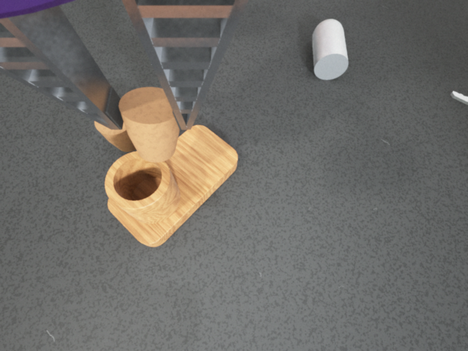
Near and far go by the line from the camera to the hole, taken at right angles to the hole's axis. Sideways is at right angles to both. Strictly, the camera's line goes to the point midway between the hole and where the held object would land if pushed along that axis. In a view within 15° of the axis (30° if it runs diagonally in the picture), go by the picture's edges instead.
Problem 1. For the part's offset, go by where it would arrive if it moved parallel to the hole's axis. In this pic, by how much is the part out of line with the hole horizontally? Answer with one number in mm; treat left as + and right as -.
-17.1 mm

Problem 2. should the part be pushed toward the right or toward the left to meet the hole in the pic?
toward the left

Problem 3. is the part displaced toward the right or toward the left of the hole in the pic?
toward the right

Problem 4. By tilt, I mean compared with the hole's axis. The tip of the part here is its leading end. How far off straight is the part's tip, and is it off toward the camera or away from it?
7°, toward the camera

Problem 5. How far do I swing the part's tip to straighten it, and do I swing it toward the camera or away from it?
7°, away from the camera

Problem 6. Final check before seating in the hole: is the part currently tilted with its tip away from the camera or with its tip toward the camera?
It is tilted with its tip 7° toward the camera.

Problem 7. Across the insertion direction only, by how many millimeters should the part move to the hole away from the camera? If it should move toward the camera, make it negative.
-6.7 mm

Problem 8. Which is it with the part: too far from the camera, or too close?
Too far from the camera, 6.7 mm.

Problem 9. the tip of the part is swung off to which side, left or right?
left
